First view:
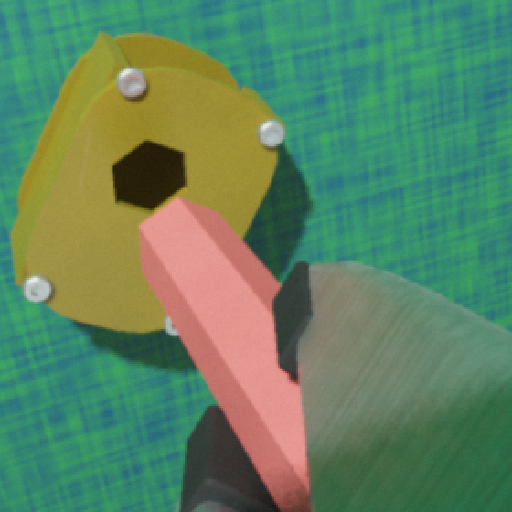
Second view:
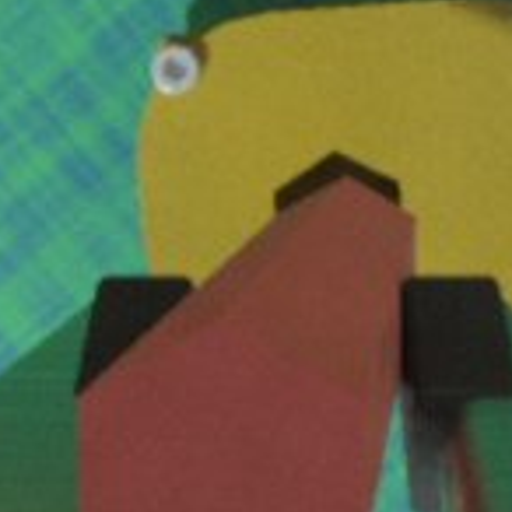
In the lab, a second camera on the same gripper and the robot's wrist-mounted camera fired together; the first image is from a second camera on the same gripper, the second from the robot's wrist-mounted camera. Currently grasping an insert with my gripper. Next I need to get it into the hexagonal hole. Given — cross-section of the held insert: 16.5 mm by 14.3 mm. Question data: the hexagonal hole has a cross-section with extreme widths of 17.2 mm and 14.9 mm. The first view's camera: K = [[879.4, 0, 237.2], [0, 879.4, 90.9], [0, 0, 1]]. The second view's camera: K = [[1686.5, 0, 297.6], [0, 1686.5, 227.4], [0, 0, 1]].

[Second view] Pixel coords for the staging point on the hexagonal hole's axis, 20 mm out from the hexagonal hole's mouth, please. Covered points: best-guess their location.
(344, 250)

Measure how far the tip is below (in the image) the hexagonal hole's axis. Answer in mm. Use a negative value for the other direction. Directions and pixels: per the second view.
-0.2

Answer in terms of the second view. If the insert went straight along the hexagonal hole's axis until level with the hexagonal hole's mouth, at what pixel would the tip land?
(340, 222)

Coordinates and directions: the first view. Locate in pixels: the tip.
(179, 240)

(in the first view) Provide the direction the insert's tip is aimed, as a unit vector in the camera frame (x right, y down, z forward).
[-0.36, -0.27, 0.89]

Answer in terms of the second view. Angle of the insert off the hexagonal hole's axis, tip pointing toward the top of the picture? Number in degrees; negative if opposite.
-2

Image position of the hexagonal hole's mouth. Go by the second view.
(339, 223)

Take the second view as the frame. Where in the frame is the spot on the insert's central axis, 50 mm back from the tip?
(296, 343)

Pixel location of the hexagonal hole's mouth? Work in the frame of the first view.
(150, 178)

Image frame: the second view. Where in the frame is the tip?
(345, 256)

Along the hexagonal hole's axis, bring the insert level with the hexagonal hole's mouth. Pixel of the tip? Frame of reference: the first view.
(151, 178)

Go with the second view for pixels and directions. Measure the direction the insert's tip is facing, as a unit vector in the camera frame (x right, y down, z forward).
[0.10, -0.11, 0.99]

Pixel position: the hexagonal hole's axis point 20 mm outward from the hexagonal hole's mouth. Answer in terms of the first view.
(172, 226)
